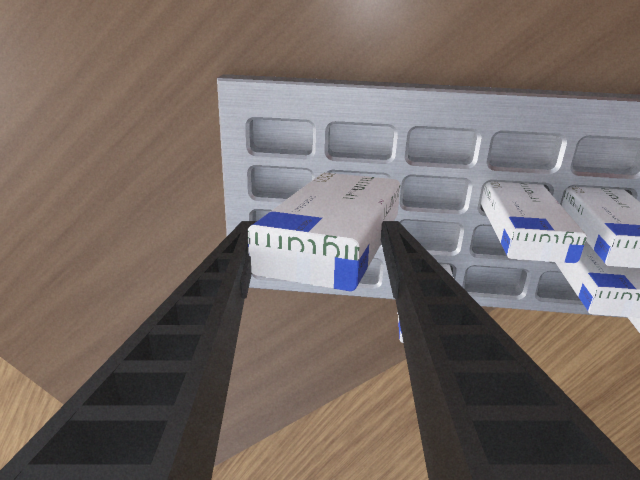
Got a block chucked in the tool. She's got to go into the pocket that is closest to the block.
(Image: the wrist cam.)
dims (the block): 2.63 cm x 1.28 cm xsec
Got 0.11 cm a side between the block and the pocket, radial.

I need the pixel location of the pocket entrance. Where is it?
x=360, y=143
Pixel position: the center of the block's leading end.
x=358, y=194
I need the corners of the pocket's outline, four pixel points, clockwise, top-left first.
x=328, y=124, x=394, y=127, x=391, y=161, x=327, y=157
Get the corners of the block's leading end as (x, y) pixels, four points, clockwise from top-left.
x=320, y=171, x=400, y=179, x=397, y=218, x=319, y=208
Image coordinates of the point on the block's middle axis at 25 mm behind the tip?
x=337, y=218
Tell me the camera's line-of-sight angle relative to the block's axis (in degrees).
21
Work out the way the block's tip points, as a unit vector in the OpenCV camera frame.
[0.31, -0.35, 0.88]
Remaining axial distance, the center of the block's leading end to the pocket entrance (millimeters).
63.8 mm
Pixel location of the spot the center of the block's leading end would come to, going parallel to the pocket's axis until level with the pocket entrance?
x=362, y=140
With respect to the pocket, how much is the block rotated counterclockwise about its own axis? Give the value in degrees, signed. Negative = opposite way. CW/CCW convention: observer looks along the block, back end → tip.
2
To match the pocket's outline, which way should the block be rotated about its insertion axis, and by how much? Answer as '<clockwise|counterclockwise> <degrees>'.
clockwise 2
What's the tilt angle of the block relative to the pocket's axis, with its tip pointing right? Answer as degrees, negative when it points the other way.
13
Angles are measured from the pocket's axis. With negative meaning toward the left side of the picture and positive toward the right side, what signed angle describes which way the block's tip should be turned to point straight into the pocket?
-13°
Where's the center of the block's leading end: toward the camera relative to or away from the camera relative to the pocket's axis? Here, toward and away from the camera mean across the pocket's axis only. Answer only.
Toward
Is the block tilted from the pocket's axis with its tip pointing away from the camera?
Yes
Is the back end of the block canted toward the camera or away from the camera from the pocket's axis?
Toward
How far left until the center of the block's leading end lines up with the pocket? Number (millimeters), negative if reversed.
0.7
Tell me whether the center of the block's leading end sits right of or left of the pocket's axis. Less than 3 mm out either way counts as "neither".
neither
